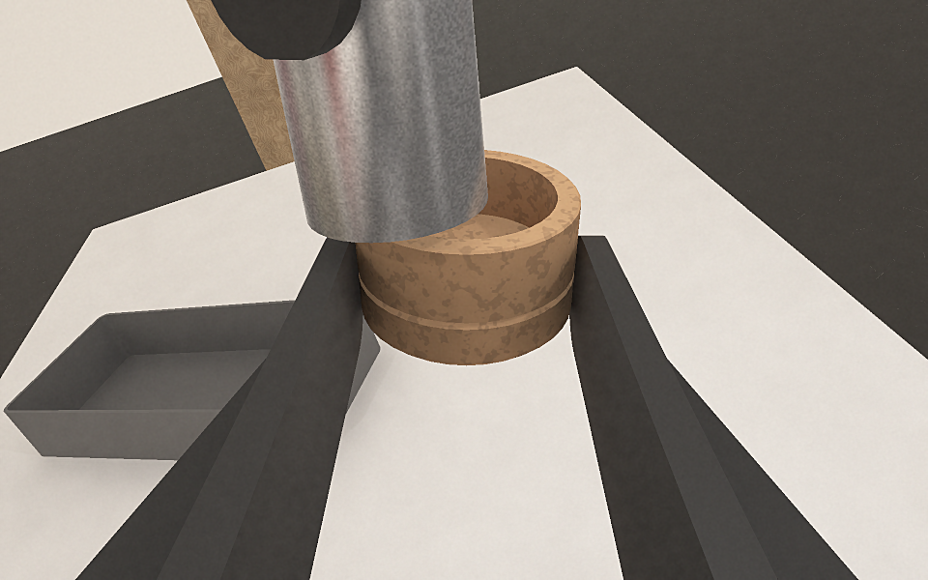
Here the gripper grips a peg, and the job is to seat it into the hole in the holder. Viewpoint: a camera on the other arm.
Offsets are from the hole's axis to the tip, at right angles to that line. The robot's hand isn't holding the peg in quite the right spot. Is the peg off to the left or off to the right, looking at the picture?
It's off to the left.
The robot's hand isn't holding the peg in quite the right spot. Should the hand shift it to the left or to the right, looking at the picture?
It should shift it to the right.
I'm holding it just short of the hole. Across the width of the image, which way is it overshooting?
To the left.
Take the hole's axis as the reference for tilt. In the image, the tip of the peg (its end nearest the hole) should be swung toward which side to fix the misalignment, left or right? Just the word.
left
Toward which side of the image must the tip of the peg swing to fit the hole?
Left
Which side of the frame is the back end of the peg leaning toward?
Left
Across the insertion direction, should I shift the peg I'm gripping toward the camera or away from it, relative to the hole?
I should shift it away from the camera.
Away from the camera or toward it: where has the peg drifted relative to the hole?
Toward it
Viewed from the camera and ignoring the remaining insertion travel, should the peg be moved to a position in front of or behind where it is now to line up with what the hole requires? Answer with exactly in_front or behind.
behind
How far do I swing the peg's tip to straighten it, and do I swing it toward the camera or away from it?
6°, away from the camera
